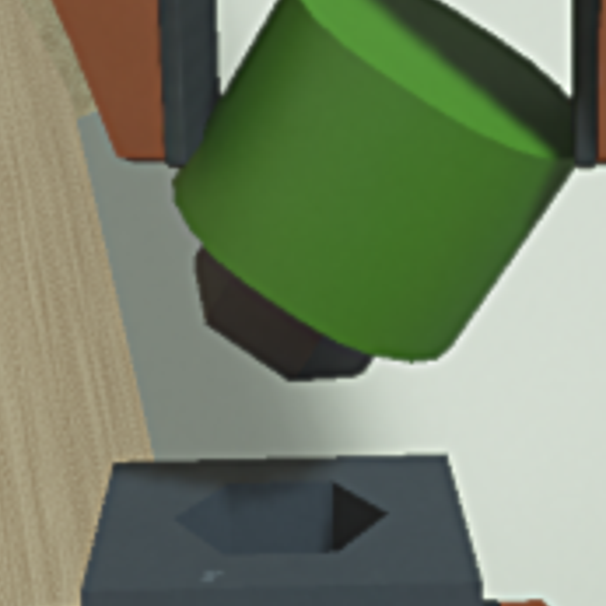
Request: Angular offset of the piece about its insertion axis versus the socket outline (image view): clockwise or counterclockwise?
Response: clockwise
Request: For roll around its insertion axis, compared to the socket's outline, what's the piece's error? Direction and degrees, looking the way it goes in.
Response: Clockwise 16°
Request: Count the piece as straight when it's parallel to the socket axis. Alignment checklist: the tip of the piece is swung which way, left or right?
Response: left
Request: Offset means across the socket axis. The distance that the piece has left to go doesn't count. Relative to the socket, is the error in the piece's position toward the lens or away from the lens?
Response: Away from the lens
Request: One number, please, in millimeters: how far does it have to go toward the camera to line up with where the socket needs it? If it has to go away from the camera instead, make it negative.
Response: +5.9 mm
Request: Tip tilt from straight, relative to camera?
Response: 16° away from the camera.
